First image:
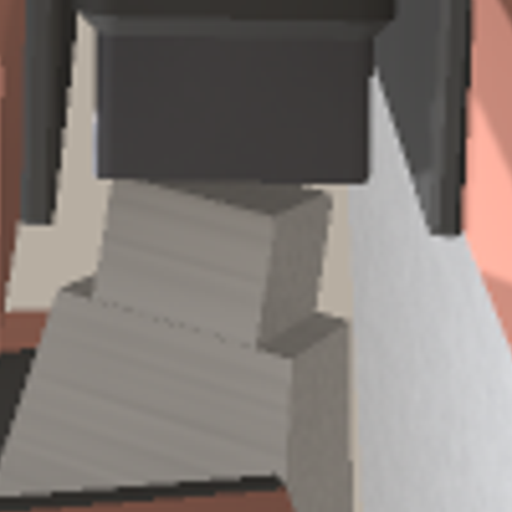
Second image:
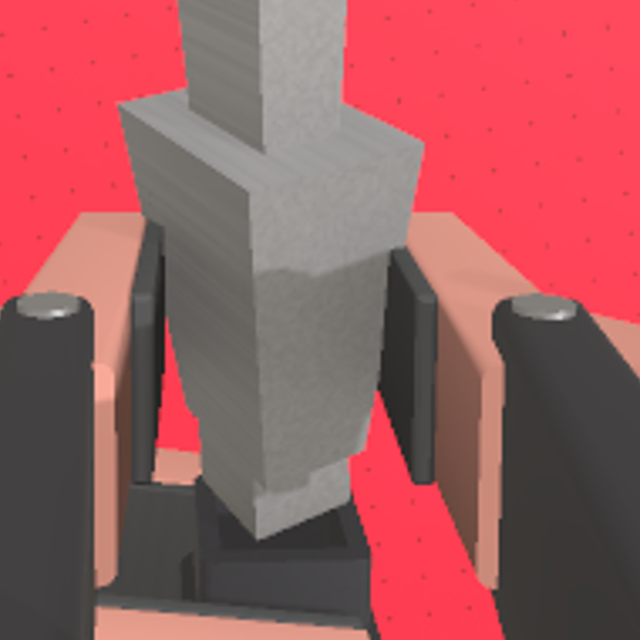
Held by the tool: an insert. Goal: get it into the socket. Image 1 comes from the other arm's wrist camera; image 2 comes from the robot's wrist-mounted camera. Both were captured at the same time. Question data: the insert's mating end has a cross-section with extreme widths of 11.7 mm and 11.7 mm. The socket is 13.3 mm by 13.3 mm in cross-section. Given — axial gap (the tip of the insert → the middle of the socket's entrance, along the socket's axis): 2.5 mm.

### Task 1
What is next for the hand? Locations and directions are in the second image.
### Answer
Tilt the insert's tail end 2° to the right and 8° away from the viewer, pivoting on its tip. Roll it 26° clockwise, as seen from its tail end. Then push it straight in.

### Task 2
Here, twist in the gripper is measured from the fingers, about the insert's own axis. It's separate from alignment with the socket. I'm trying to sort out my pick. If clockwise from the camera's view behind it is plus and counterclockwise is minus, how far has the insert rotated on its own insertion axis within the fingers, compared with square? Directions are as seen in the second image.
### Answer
-29°

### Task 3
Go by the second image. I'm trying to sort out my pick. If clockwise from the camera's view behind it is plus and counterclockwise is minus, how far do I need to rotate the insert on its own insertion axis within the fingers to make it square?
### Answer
29°

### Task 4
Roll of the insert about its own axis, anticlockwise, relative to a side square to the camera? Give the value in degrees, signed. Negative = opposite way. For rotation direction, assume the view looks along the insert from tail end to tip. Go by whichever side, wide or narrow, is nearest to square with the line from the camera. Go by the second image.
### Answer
31
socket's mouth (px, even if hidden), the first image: [224, 144]
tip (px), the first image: [225, 183]
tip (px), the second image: [274, 492]
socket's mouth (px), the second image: [278, 514]
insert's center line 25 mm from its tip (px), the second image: [267, 289]
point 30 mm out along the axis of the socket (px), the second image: [282, 252]
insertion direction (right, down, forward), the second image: [-0.01, 0.98, 0.18]
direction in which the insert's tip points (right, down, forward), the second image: [0.05, 0.95, 0.32]
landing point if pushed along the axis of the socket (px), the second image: [274, 513]
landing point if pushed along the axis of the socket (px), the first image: [226, 146]

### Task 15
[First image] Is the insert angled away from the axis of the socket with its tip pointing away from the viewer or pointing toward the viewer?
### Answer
away

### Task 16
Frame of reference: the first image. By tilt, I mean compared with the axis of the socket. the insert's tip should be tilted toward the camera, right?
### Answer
yes

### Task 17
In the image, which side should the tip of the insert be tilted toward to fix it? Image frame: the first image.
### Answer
Left

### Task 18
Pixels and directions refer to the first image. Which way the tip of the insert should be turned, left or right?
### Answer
It should be turned to the left.
